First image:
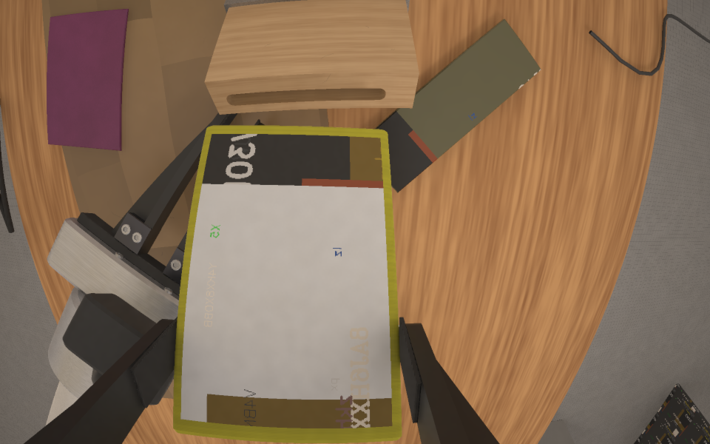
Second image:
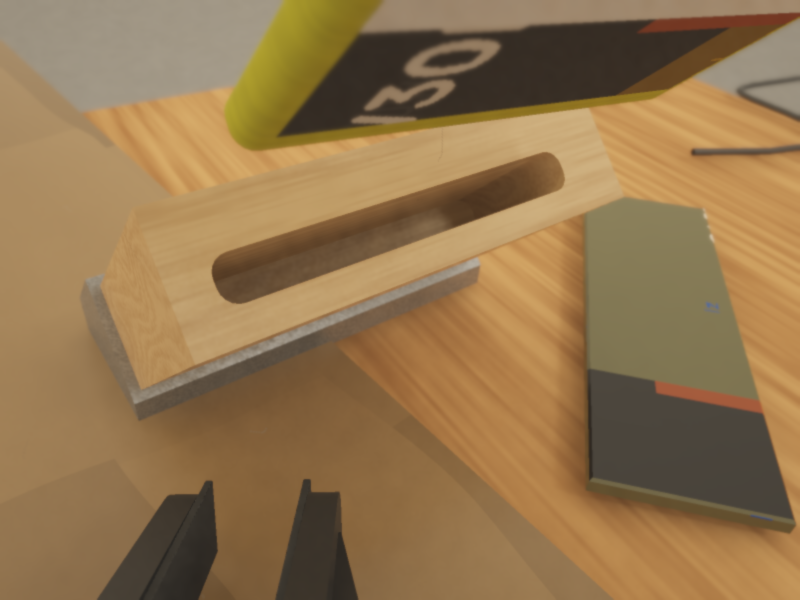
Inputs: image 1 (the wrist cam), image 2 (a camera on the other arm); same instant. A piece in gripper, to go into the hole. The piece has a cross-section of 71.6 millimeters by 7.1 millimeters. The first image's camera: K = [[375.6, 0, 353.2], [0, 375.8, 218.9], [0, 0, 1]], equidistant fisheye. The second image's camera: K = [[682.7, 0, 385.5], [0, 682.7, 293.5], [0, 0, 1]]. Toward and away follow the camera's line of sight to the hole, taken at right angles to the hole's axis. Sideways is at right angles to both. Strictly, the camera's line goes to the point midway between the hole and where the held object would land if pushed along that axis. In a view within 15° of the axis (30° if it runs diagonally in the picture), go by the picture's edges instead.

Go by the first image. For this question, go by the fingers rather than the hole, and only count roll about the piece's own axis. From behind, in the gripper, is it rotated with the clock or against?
with

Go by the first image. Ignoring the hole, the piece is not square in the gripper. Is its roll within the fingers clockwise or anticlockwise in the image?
Clockwise

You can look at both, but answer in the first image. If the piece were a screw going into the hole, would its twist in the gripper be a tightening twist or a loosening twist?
It would be a tightening twist of 6 degrees.

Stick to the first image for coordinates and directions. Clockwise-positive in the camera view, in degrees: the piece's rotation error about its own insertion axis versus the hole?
6°

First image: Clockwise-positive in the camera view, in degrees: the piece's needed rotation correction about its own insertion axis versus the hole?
-6°

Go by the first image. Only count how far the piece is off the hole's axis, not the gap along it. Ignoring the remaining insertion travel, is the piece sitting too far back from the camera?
No.

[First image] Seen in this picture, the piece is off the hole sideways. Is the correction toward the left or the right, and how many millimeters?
Toward the right, 2 mm

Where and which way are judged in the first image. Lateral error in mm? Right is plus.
-2 mm
